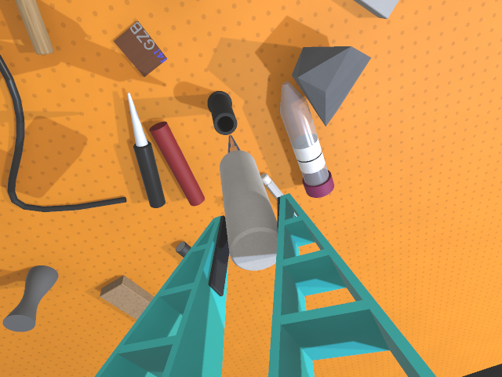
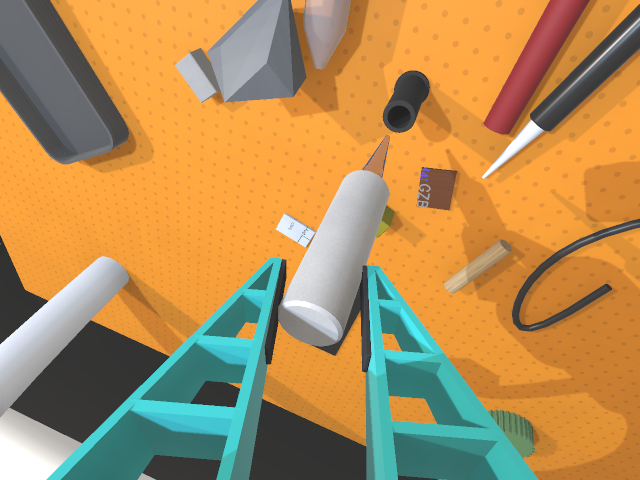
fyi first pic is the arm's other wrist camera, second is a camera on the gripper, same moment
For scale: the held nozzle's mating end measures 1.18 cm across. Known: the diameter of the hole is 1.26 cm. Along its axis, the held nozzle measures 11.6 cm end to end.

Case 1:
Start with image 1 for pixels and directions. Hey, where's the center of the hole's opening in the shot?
(225, 124)
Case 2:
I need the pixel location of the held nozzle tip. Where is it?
(230, 136)
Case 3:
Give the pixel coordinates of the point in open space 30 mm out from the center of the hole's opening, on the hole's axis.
(230, 140)
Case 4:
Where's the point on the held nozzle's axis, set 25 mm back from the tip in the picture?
(233, 150)
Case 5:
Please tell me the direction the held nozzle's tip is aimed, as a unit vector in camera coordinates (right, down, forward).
[-0.14, -0.50, 0.86]
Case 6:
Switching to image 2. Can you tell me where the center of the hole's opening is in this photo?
(398, 117)
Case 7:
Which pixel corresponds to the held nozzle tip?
(387, 137)
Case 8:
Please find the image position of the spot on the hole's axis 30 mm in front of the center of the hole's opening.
(388, 139)
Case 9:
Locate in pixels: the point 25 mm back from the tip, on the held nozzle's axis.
(376, 162)
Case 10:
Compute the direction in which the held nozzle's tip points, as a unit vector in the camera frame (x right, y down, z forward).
[0.32, -0.65, 0.69]
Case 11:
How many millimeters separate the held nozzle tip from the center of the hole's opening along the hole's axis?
26 mm
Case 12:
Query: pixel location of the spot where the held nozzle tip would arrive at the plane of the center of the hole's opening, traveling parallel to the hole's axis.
(396, 117)
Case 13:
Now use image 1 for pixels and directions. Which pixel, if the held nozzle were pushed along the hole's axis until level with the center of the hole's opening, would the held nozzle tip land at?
(226, 122)
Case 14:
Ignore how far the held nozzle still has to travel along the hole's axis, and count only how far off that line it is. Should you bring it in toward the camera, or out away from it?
Out away from it
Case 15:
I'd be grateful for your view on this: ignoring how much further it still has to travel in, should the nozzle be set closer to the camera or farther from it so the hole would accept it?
farther
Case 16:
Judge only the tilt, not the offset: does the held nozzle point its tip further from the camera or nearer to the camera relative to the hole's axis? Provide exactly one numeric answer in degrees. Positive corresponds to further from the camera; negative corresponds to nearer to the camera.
4
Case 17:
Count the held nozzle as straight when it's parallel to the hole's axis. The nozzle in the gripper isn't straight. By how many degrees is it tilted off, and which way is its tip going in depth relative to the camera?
4°, tip away from the camera
